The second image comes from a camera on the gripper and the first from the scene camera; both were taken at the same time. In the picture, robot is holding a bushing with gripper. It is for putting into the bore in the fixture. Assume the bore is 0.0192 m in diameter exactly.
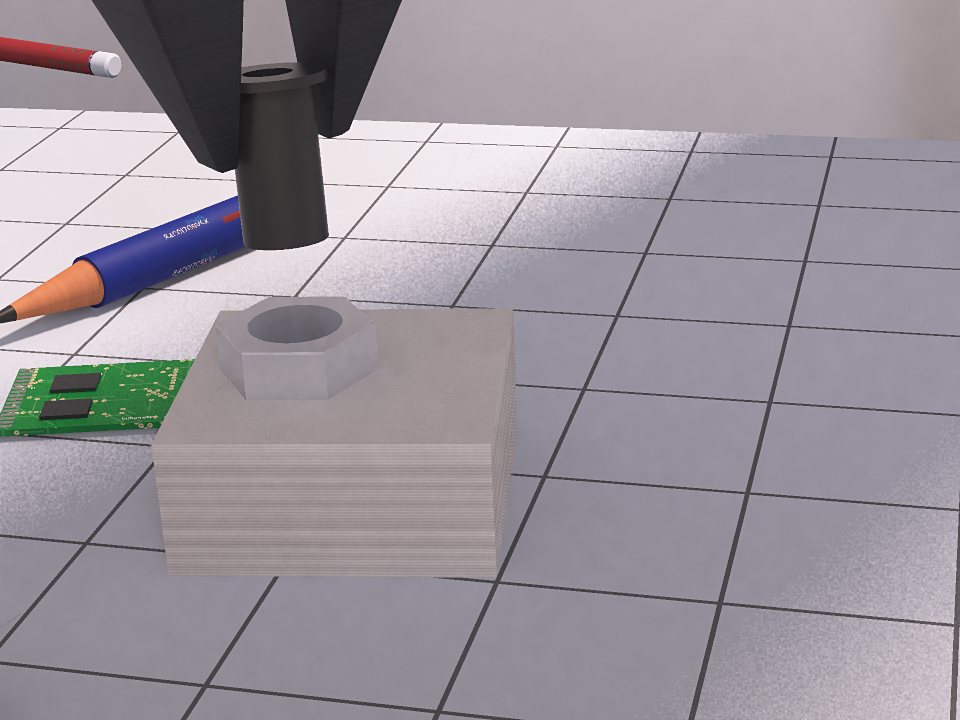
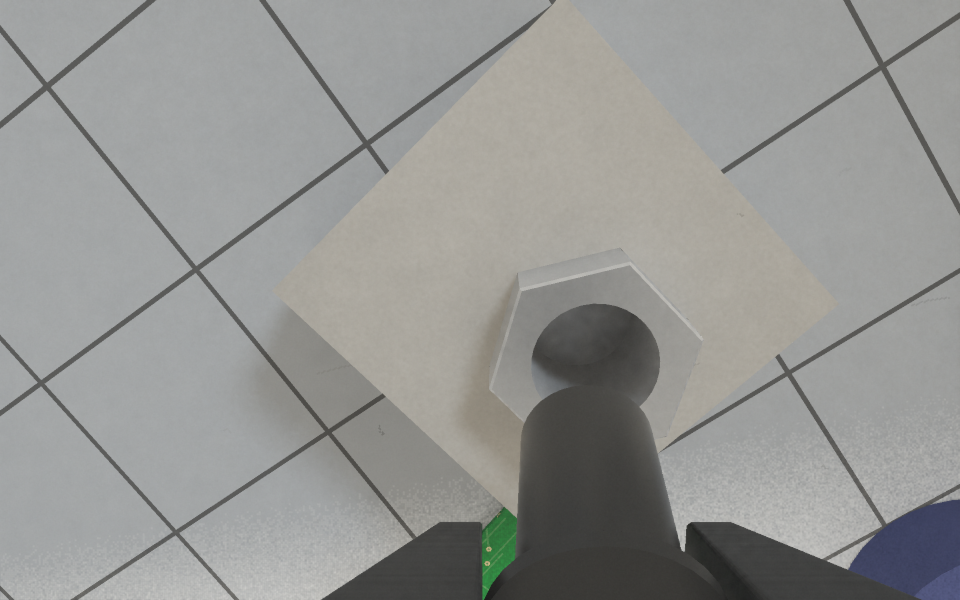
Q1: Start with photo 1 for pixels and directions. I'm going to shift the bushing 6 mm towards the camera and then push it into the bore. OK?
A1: Not yet. Swing the bushing's back end 7° towards the camera, pivoting on its tip. Then make that move, and guide it straight in.

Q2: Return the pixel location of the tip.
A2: (286, 239)

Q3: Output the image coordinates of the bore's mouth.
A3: (294, 323)

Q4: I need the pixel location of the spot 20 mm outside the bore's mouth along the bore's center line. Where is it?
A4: (286, 230)

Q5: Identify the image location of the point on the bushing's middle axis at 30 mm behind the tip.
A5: (269, 90)

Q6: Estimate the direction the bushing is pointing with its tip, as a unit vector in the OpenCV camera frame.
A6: [0.08, 0.95, 0.30]

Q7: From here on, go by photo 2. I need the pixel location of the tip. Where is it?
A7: (586, 443)

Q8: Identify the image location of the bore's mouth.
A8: (595, 365)

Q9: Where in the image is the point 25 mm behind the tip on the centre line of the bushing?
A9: (599, 580)

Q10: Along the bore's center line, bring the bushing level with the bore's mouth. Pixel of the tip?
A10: (574, 395)

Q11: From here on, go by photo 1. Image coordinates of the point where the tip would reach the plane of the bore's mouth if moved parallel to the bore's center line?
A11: (293, 312)
